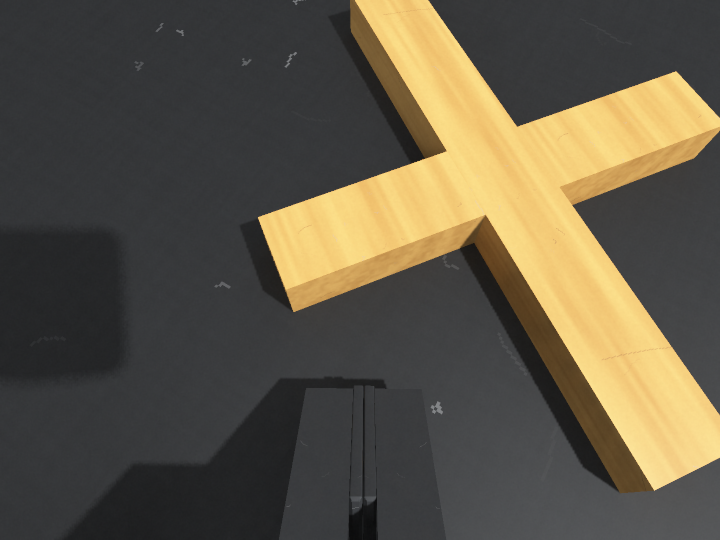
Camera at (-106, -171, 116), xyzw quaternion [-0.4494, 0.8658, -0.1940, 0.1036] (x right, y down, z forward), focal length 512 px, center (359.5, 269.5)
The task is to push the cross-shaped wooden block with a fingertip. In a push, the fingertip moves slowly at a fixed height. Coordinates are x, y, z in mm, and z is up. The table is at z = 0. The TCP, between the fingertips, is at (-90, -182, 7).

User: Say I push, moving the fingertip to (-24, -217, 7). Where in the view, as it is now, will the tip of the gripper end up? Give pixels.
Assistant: (330, 128)

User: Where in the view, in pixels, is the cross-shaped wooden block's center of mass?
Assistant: (495, 185)

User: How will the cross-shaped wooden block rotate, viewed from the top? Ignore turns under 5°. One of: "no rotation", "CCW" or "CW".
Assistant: CW
